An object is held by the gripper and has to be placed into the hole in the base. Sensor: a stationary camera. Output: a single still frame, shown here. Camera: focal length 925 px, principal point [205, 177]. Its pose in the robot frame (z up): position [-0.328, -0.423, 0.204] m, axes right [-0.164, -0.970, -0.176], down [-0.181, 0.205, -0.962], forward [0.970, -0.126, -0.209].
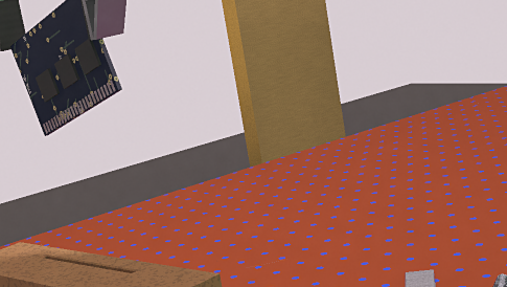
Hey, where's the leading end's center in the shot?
[81, 114]
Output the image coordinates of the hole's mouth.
[86, 263]
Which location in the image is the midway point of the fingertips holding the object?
[56, 43]
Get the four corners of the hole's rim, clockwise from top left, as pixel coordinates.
[41, 257], [46, 255], [136, 270], [131, 272]
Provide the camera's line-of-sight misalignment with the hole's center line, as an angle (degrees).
74
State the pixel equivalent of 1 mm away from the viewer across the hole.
0.8
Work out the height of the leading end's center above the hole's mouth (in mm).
48.0
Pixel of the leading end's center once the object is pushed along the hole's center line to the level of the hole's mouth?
[109, 250]
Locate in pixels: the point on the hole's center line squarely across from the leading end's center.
[56, 123]
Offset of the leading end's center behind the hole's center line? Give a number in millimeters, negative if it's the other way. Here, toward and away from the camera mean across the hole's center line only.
10.0
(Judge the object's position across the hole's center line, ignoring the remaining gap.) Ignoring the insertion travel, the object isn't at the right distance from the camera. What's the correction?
Bring it closer to the camera.
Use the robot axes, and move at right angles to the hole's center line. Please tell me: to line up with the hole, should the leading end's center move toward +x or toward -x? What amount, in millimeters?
10.0 mm -x
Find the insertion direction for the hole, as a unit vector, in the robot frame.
[0.00, 0.00, -1.00]
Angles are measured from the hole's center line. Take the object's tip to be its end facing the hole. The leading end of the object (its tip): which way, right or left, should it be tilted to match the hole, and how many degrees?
Left, 9°
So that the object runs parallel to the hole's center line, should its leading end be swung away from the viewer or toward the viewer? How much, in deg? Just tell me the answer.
15 degrees away
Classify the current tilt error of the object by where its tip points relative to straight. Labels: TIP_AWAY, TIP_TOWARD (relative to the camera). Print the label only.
TIP_TOWARD
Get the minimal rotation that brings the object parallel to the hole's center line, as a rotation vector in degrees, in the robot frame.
[9, -15, 0]
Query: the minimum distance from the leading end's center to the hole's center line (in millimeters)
13.2
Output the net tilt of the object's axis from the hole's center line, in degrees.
17
